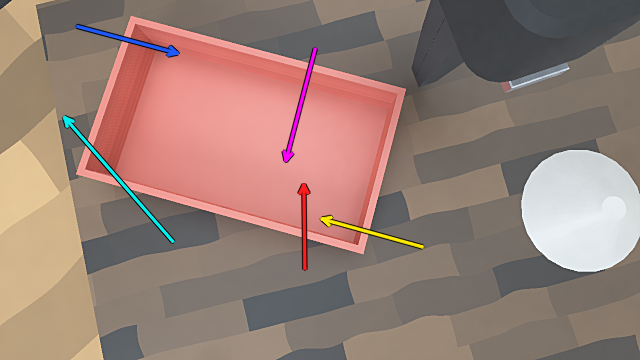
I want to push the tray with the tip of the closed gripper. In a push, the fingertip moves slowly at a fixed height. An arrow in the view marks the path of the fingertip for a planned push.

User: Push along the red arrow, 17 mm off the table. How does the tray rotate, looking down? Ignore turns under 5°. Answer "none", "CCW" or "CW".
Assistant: CCW
